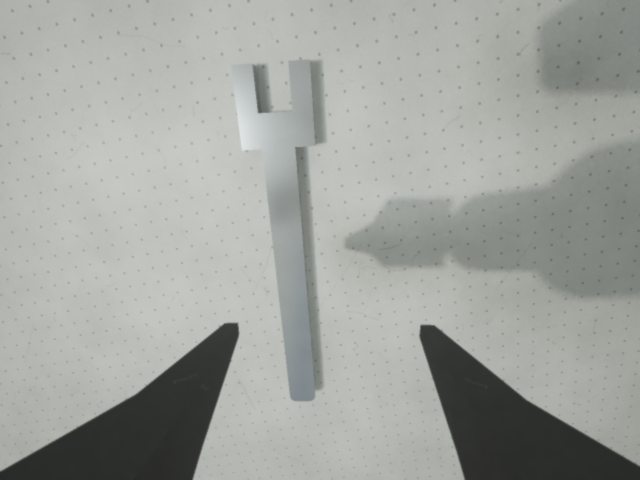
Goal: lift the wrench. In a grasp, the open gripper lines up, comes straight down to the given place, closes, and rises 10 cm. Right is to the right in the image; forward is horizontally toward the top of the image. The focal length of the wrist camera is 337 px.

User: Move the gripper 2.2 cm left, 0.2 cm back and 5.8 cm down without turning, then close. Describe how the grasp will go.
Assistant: The fingers miss it, and close on air.
